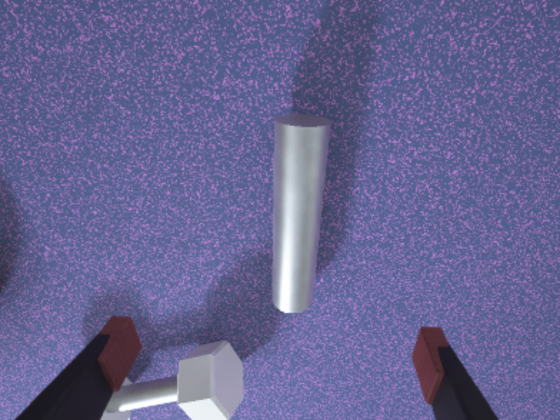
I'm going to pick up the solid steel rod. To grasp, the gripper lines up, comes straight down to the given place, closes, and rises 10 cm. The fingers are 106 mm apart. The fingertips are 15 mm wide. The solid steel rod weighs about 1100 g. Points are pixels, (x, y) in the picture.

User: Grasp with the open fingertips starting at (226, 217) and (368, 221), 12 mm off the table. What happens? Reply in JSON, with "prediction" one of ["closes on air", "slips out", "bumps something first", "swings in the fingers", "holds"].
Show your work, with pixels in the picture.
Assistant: Way in: clear.
The fingers overlap it by 23 mm from their tips.
Width at the pads: 34 mm
Once gripped, the pads press on it head-on.
Weight: about 1100 g
Center of mass: (296, 223), 1 mm horizontally from the middle of where it's gripped
The pads can hold that.
Answer: {"prediction": "holds"}
